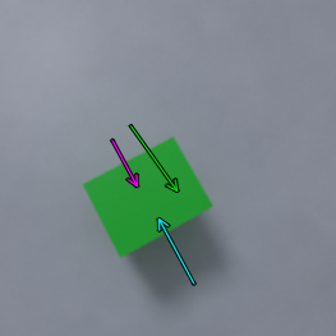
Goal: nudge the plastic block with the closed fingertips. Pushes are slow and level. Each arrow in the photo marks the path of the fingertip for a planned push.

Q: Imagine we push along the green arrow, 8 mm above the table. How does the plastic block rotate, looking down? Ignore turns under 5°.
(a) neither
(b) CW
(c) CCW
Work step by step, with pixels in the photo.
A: The push goes from (130, 125) to (177, 190).
In the photo, it goes mostly down.
The center of mass is at (147, 201).
The push's line passes right of the center of mass.
Pushing down, right of the center of mass, turns it clockwise.
Answer: b
